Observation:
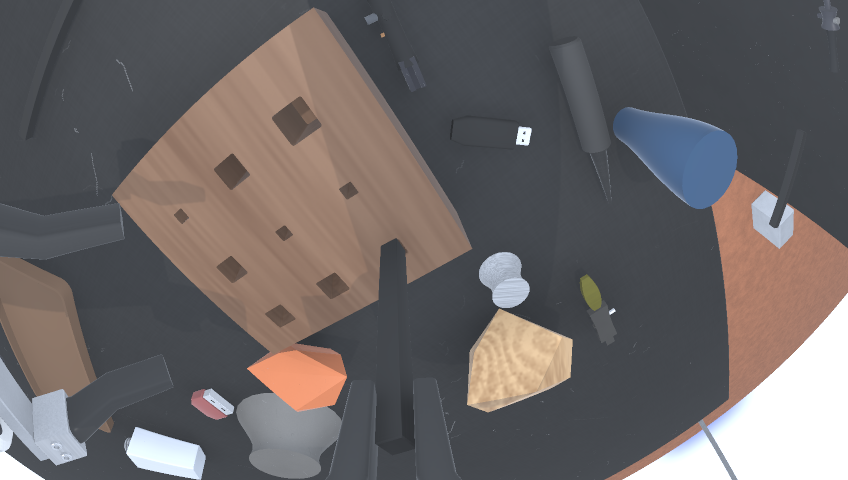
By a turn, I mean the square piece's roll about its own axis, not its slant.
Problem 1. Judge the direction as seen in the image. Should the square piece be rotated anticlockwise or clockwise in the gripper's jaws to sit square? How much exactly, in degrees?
28° clockwise
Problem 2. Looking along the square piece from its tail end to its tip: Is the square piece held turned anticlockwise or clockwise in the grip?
Anticlockwise
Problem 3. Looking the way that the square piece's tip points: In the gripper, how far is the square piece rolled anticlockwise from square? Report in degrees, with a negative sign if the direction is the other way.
28
